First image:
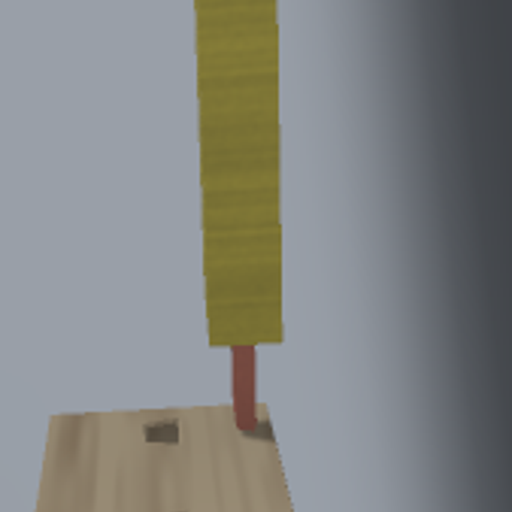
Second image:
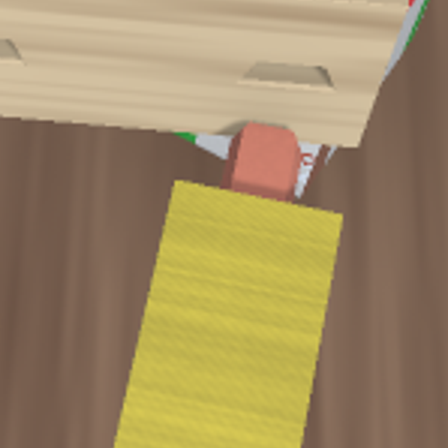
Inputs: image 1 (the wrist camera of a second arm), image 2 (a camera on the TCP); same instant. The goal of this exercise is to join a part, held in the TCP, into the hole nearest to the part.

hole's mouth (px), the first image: (163, 431)
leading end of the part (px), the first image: (244, 419)
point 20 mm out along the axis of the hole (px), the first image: (154, 210)
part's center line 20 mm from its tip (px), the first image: (238, 202)
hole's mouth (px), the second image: (288, 76)
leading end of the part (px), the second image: (270, 131)
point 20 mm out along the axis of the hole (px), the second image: (283, 258)
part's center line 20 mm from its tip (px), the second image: (234, 304)
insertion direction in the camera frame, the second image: [0.11, -0.90, 0.42]
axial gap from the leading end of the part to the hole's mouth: 0.8 mm
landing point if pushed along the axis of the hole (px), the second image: (270, 124)
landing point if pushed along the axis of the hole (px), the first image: (244, 428)
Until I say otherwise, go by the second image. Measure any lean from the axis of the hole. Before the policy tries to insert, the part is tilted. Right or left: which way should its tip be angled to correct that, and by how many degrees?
Left, 8 degrees
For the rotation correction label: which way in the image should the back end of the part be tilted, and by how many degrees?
Right, 8°
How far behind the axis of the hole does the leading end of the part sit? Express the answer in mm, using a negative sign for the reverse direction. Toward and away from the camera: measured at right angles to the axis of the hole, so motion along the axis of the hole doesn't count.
7.1
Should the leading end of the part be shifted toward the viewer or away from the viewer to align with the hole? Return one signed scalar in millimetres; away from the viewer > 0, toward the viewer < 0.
-7.1
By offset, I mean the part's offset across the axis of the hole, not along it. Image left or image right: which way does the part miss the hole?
Image left
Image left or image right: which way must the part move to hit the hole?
Image right
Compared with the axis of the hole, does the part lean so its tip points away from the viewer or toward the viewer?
away
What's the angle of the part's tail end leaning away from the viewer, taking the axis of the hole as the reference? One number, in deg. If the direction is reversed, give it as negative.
-2
